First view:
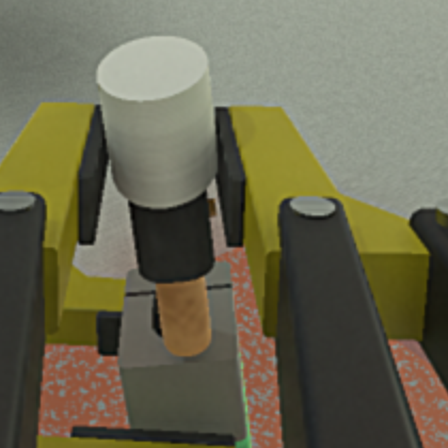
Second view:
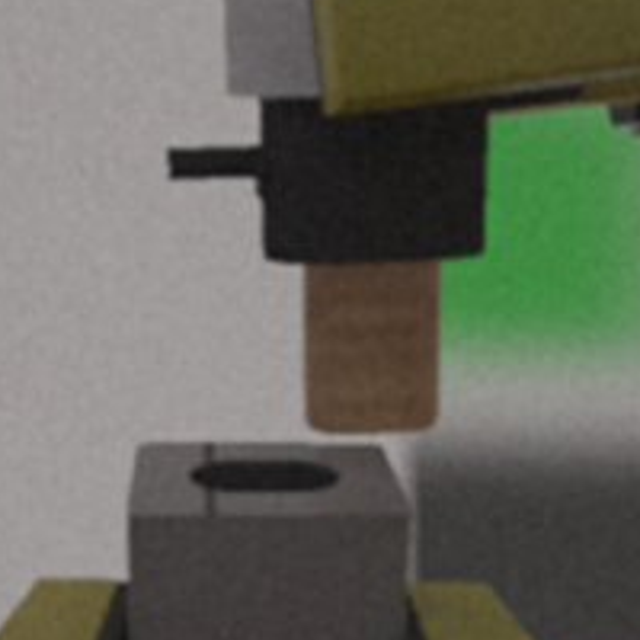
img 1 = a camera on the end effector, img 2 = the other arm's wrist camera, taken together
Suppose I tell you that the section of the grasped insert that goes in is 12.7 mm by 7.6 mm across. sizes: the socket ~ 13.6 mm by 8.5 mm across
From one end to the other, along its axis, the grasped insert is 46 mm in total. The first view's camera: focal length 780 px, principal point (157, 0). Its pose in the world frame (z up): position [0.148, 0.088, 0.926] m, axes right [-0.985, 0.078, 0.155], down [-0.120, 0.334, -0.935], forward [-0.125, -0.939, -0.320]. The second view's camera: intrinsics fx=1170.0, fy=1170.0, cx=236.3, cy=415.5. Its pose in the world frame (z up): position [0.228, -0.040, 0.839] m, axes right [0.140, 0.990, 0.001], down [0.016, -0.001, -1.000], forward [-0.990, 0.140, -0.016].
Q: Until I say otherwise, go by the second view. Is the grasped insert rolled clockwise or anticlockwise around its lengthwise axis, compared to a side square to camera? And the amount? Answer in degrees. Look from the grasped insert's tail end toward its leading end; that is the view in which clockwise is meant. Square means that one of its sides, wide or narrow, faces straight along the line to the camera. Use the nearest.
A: Anticlockwise, 10°

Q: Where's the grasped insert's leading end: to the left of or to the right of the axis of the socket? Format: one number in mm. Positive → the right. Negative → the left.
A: 9.8

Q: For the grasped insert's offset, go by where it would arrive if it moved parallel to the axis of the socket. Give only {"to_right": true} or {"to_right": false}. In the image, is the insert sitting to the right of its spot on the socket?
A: {"to_right": true}

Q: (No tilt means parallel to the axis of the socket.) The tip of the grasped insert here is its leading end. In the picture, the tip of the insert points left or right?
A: right

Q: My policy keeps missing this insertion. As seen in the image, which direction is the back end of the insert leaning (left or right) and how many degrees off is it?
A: Left, 2 degrees

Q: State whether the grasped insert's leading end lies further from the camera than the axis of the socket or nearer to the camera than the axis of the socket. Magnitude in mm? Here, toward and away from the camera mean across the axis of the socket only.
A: Further, 3.2 mm
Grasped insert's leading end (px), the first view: (187, 329)
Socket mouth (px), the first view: (177, 310)
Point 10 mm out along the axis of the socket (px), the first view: (170, 262)
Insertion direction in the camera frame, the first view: [0.13, 0.94, 0.31]
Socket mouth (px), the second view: (264, 475)
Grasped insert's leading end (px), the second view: (371, 422)
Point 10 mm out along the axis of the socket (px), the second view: (266, 372)
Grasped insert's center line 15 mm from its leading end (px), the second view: (371, 264)
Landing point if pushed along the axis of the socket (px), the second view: (368, 468)
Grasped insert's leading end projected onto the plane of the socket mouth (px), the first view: (190, 351)

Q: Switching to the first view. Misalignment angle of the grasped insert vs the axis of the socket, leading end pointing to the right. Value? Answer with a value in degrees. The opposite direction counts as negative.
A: -1
